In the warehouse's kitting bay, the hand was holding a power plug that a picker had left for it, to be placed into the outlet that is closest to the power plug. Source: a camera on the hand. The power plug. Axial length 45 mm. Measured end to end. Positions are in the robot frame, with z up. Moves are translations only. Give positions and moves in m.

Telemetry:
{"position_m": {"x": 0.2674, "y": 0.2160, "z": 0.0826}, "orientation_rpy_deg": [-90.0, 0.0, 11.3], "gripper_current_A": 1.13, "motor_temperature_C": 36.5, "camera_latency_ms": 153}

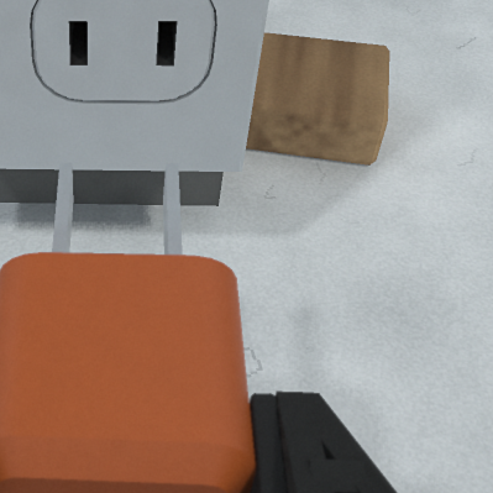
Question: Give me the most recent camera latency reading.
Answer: 153 ms
